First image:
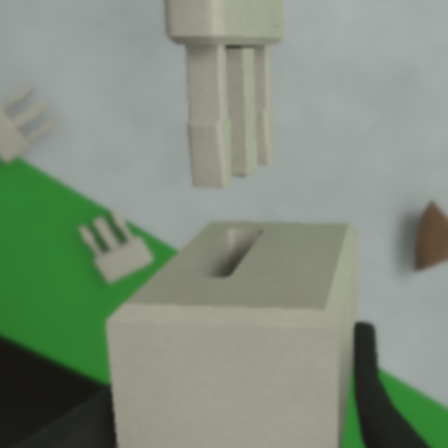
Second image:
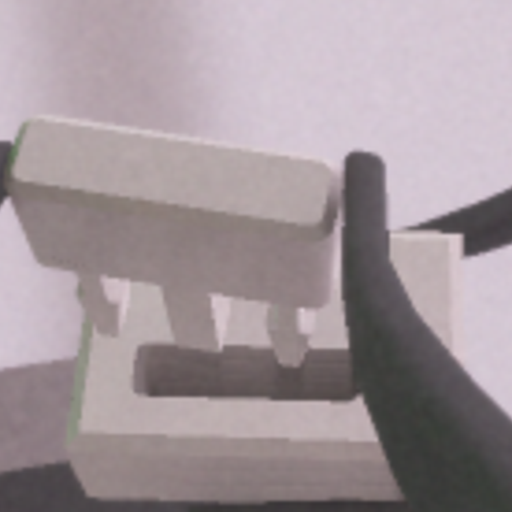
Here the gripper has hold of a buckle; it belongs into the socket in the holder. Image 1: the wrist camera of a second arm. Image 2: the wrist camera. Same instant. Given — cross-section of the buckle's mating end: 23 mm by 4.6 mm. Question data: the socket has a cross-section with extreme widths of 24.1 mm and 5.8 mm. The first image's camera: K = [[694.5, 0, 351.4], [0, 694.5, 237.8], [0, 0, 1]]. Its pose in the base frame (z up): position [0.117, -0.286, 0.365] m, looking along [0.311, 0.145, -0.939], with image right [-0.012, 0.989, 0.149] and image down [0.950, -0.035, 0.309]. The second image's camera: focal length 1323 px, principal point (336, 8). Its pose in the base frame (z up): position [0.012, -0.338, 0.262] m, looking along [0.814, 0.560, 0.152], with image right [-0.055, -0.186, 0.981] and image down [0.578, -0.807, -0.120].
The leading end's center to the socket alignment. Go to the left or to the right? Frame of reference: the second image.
right
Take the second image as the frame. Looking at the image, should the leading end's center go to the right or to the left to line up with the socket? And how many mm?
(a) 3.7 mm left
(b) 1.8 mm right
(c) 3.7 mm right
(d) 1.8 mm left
c
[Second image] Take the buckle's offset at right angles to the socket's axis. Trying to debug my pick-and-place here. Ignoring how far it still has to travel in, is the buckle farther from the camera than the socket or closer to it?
Farther
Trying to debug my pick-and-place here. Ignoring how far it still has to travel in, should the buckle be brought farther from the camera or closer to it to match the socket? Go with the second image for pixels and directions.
Closer
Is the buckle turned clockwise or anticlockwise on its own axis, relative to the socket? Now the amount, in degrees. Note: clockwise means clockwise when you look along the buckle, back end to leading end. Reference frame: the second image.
clockwise, 7.8°
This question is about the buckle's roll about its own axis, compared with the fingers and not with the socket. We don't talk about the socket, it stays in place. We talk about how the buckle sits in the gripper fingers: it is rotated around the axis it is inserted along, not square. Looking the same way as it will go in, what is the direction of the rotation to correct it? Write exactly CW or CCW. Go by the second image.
CCW
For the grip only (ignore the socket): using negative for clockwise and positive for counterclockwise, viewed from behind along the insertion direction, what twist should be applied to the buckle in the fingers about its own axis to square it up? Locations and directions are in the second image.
7.8°
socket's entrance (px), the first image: (228, 250)
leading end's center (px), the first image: (237, 174)
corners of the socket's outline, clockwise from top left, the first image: (228, 228), (264, 229), (229, 278), (184, 276)
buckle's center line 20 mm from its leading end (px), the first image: (231, 29)
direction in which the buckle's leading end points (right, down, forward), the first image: [0.00, 0.96, 0.27]
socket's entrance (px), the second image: (246, 372)
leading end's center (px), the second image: (203, 328)
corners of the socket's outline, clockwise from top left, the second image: (136, 342), (360, 349), (359, 402), (130, 395)
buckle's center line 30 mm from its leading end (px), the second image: (176, 191)
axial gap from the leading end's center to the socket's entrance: 10.3 mm
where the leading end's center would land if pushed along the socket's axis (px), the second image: (210, 364)
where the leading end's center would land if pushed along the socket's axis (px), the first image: (239, 242)
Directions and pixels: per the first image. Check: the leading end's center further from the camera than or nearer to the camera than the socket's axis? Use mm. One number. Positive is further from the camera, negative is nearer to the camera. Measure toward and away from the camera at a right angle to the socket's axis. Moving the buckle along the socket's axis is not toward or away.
+3.7
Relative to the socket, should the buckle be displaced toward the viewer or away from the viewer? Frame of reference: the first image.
Toward the viewer
